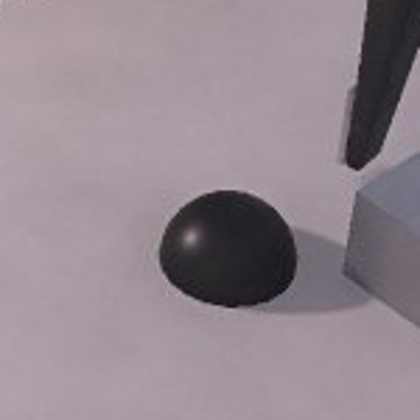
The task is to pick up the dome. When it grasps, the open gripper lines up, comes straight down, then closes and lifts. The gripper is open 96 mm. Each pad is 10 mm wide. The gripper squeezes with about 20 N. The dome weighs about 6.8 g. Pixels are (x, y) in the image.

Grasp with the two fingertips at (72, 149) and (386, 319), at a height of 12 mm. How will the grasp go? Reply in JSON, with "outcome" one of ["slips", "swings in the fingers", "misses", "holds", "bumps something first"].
{"outcome": "slips"}
